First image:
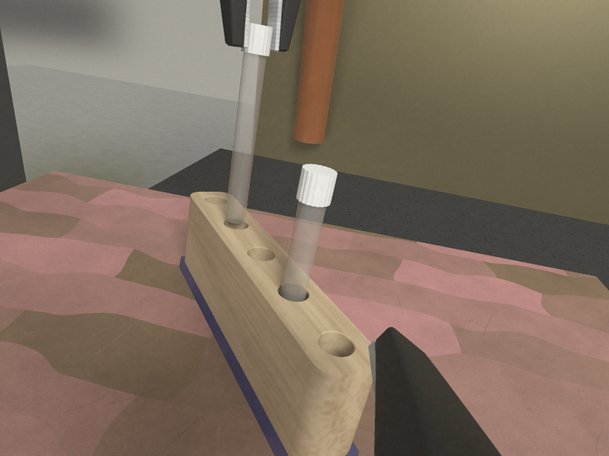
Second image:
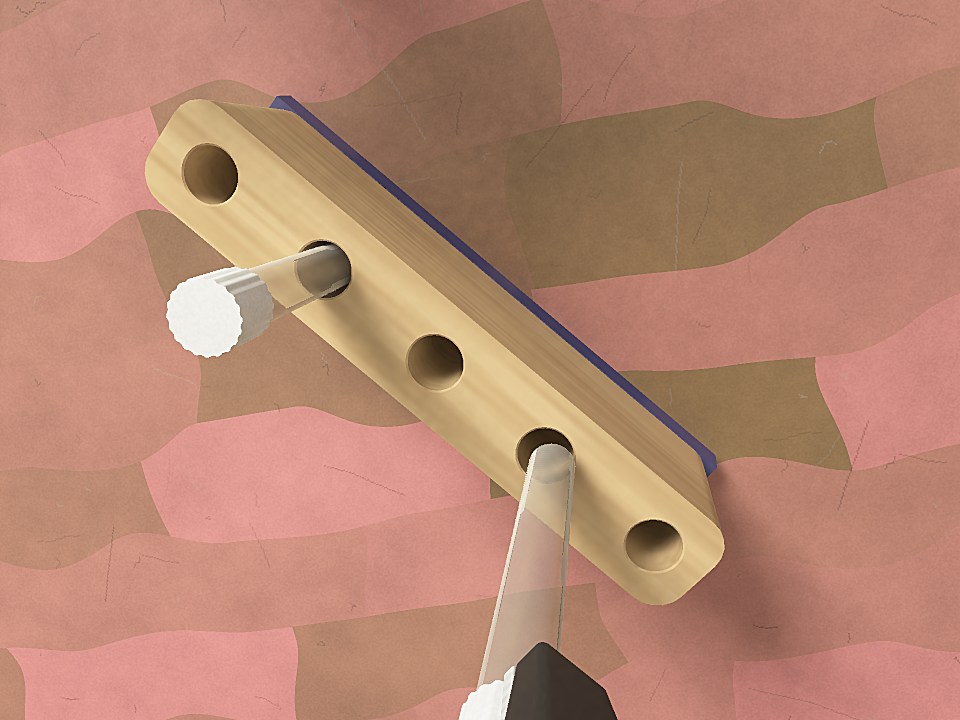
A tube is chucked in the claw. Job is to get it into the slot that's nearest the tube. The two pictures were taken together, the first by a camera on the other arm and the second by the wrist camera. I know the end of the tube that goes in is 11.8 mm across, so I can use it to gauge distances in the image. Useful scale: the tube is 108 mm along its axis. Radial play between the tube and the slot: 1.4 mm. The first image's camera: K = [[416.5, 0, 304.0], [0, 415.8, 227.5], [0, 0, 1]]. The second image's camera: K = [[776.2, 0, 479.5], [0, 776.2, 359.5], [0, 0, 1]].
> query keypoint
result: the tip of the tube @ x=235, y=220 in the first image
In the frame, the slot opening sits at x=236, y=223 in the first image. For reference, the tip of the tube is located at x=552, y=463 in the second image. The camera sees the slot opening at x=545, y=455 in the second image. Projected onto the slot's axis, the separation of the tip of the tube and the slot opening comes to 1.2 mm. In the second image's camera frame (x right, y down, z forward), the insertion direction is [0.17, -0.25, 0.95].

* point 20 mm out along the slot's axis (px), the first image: x=240, y=192
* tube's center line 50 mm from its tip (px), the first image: x=244, y=138
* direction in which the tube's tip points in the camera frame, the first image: [-0.17, 0.90, 0.39]
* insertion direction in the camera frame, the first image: [-0.19, 0.90, 0.40]
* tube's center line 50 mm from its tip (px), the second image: x=536, y=563
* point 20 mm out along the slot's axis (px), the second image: x=537, y=487
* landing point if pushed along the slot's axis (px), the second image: x=552, y=462
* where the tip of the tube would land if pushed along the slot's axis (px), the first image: x=234, y=222

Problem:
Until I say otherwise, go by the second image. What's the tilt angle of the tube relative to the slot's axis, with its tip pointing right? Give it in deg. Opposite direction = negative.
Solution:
-1

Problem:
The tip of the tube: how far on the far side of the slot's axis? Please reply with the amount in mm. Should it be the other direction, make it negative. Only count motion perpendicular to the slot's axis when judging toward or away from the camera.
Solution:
1.3

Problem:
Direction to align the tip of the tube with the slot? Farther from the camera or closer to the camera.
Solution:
closer
